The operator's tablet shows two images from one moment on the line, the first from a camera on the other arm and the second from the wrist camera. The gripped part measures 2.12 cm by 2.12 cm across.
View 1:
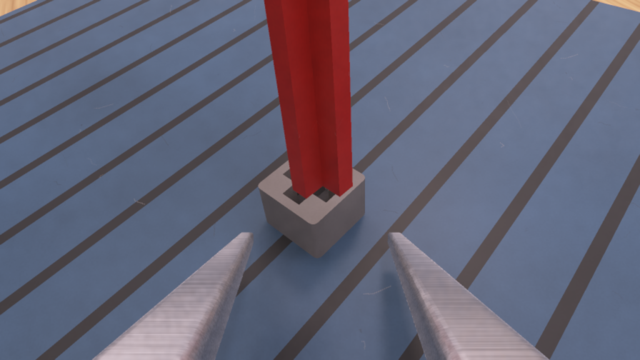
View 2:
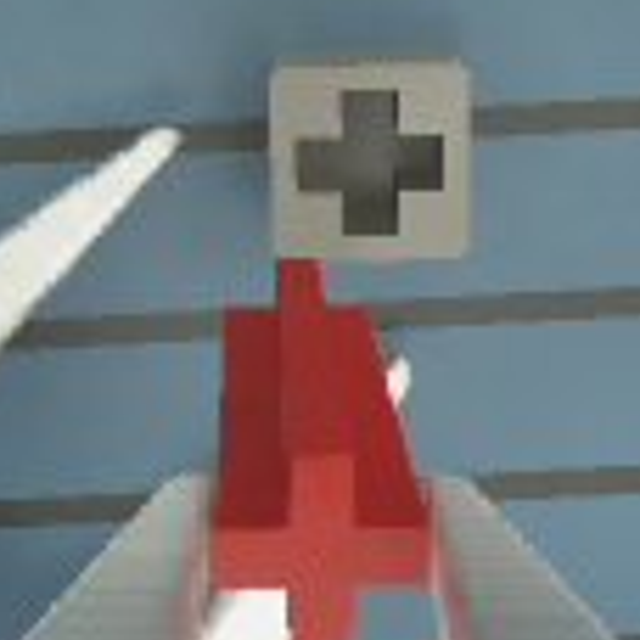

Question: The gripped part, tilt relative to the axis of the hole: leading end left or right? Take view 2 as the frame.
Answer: left
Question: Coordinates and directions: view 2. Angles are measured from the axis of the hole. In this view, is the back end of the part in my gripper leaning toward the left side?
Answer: No
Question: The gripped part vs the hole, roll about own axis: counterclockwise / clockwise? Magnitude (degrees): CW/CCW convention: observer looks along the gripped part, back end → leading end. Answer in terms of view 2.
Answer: 1.6° clockwise
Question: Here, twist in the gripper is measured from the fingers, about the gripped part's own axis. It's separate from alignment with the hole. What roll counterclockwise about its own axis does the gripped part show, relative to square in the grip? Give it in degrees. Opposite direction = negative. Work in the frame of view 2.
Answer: -0.6
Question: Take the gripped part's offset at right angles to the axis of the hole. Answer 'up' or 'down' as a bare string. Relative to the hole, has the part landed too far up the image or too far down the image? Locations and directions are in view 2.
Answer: down
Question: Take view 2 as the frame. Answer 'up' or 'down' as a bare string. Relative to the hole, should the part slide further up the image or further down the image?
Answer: up
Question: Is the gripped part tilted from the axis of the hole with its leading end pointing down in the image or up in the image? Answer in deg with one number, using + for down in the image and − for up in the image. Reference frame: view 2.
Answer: 1.7
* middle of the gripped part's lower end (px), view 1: [322, 176]
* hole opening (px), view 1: [311, 181]
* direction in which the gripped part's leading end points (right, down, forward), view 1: [0.06, 0.71, 0.70]
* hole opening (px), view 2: [369, 164]
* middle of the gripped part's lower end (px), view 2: [294, 326]
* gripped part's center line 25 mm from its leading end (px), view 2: [300, 371]
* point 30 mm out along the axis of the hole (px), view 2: [377, 202]
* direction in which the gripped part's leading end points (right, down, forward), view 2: [-0.04, -0.22, 0.98]
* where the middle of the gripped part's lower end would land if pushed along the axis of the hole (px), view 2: [295, 281]
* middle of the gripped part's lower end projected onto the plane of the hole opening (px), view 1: [326, 225]
